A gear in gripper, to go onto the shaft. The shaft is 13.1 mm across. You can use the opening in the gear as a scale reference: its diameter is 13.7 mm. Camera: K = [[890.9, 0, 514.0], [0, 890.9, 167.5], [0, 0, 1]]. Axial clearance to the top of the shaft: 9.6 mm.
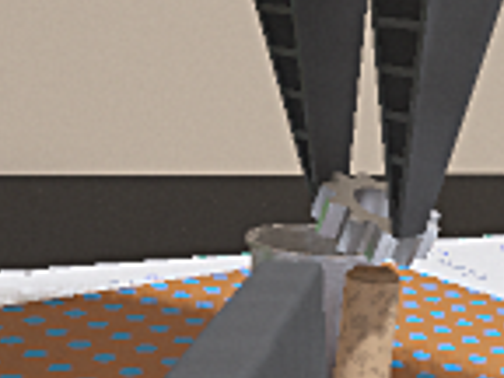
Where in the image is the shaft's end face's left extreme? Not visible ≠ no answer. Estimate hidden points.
x=353, y=267
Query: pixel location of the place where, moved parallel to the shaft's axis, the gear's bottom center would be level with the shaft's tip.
x=366, y=273
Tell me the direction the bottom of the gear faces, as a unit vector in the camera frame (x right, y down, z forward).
[-0.38, 0.86, 0.33]
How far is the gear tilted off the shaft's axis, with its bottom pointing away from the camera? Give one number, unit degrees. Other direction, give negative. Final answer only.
15.0
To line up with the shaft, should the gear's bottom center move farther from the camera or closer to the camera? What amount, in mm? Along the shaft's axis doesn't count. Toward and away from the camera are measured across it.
Can't tell exactly from this view: somewhere between 0 mm and 13 mm farther. A closer look or another angle would help.
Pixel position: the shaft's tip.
x=374, y=269
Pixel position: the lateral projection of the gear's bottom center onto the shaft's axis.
x=378, y=229
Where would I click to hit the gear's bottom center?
x=370, y=232
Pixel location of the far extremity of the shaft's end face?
x=374, y=264
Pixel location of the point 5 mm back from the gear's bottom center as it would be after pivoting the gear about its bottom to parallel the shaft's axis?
x=373, y=211
